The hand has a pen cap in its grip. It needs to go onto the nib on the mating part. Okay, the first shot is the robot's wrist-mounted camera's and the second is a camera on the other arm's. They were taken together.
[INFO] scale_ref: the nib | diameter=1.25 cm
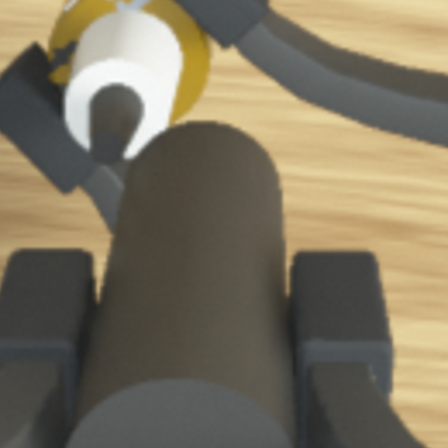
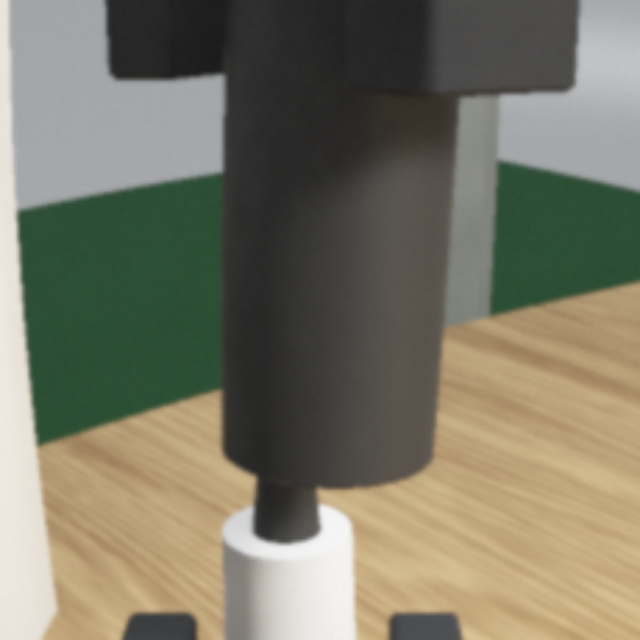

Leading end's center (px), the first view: [202, 194]
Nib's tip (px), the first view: [107, 148]
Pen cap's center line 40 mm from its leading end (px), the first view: [187, 381]
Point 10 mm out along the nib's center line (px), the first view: [98, 188]
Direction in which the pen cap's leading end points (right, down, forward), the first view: [-0.02, -0.46, 0.89]
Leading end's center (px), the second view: [327, 450]
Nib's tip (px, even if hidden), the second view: [284, 410]
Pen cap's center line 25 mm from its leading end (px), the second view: [341, 114]
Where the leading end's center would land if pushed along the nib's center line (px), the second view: [327, 457]
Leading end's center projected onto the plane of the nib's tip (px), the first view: [202, 191]
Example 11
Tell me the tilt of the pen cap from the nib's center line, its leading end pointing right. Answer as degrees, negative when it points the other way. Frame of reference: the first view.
1
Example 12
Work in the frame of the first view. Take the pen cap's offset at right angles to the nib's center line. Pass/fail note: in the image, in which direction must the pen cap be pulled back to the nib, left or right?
Left
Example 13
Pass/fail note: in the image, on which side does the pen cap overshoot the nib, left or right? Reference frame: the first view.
Right
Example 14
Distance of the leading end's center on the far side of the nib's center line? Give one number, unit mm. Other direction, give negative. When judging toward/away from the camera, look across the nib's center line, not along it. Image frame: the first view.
3.2
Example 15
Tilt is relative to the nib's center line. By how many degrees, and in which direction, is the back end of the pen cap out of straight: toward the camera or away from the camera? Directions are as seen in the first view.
3°, toward the camera
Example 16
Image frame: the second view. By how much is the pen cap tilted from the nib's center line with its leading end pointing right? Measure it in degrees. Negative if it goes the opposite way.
-2
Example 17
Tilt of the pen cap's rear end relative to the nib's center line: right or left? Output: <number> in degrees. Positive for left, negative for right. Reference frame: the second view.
-2
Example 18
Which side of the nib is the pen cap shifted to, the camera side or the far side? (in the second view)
The camera side, 10.1 mm.
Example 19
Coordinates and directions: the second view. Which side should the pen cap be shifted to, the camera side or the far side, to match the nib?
The far side, 10.1 mm.
